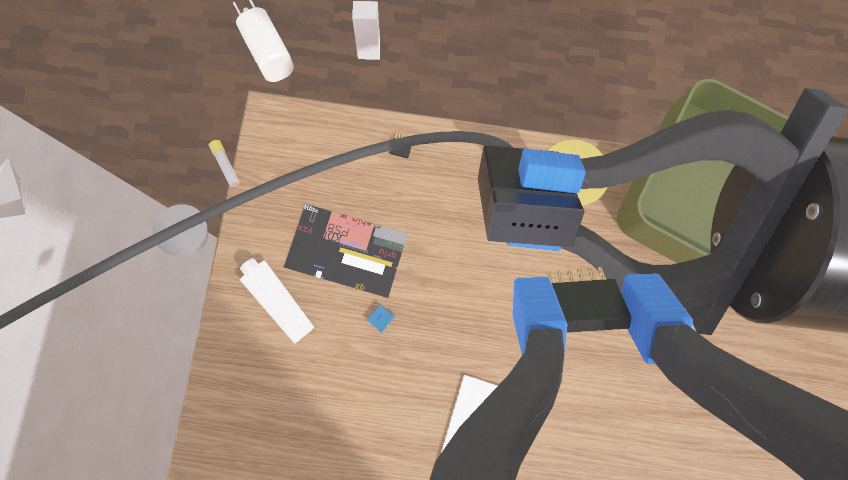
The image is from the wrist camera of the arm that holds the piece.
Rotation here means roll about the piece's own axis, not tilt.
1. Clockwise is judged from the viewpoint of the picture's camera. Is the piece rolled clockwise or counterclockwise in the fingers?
counterclockwise
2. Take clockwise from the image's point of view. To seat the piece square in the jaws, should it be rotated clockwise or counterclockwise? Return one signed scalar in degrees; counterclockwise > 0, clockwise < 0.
-3
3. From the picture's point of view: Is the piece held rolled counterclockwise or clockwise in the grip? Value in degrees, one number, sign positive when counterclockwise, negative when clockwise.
3
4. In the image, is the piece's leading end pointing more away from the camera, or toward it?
away
